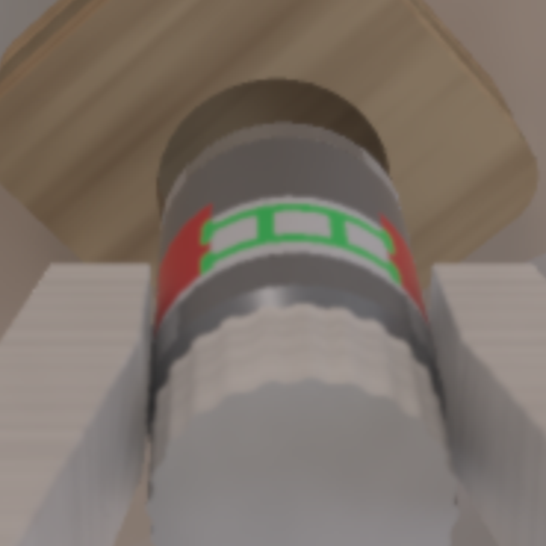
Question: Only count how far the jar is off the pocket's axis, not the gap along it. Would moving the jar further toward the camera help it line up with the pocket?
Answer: No
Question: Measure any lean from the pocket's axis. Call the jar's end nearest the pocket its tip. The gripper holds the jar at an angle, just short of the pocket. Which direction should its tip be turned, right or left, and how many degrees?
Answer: Left, 2 degrees
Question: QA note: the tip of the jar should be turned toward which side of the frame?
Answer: Left
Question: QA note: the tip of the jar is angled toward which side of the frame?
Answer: Right
